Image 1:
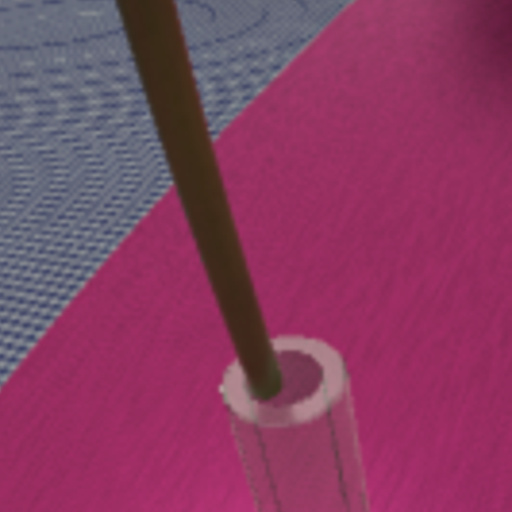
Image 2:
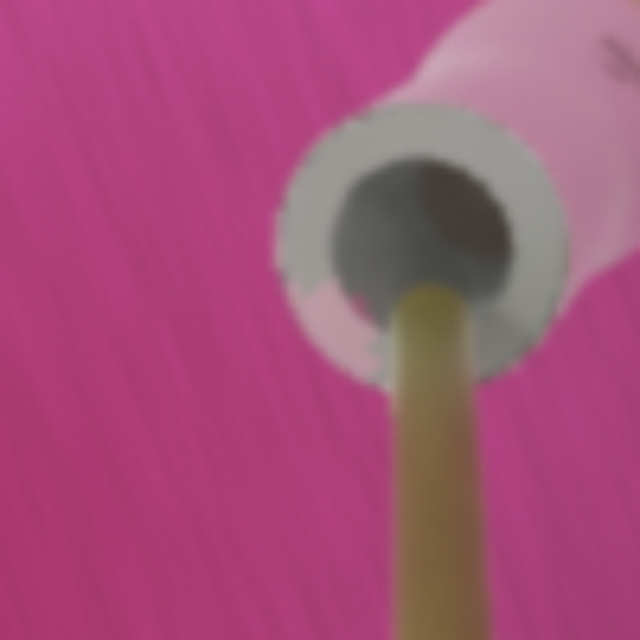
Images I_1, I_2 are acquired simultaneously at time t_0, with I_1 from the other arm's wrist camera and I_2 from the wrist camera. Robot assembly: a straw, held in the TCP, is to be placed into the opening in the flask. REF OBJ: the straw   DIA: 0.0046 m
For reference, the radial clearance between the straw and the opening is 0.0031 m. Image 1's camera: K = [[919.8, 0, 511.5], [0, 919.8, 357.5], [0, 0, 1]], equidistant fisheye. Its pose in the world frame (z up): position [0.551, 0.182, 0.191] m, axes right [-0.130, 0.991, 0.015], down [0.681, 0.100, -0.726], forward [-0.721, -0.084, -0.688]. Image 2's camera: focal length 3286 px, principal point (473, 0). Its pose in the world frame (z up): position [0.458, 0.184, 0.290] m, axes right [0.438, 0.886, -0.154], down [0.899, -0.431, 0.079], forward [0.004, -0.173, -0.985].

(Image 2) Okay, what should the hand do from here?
Swing the straw's tail end 10.2 degrees left and 11.4 degrees up in the image, pivoting on its tip. Move the straw 3.7 mm up in the image. Then guide it straight in.
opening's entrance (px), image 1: (283, 377)
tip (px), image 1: (266, 383)
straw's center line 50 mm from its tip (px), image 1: (170, 89)
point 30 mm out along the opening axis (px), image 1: (245, 185)
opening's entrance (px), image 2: (421, 249)
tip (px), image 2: (431, 322)
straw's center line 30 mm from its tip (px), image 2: (440, 556)
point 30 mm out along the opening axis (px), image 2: (315, 345)
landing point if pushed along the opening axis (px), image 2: (439, 315)
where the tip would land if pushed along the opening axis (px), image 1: (269, 397)

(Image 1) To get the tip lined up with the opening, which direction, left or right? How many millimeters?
right, 2.4 mm
